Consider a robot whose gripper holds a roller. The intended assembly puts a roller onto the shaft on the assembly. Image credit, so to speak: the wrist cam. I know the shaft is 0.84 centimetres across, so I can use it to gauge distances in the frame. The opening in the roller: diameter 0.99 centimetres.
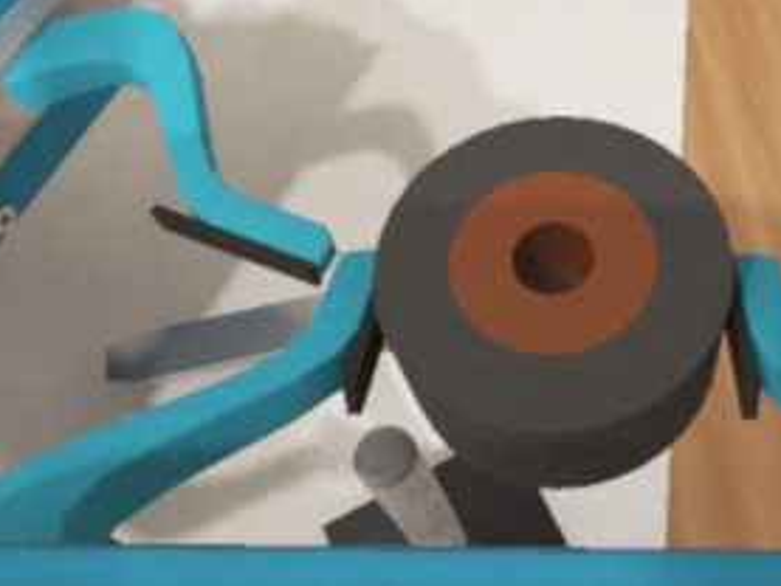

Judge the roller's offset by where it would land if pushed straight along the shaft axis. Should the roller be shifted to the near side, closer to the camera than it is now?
Yes
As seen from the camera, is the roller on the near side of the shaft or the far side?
far
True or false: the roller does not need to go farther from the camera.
True
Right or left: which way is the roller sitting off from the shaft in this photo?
right
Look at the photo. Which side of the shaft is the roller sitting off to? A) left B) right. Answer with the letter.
B
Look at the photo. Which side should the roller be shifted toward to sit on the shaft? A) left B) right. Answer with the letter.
A
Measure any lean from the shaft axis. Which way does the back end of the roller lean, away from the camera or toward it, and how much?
Away from the camera, 2.9 degrees.
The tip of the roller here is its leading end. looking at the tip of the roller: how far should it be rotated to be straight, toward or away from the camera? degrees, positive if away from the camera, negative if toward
+2.9°
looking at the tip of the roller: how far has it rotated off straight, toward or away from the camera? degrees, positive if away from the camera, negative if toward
-2.9°
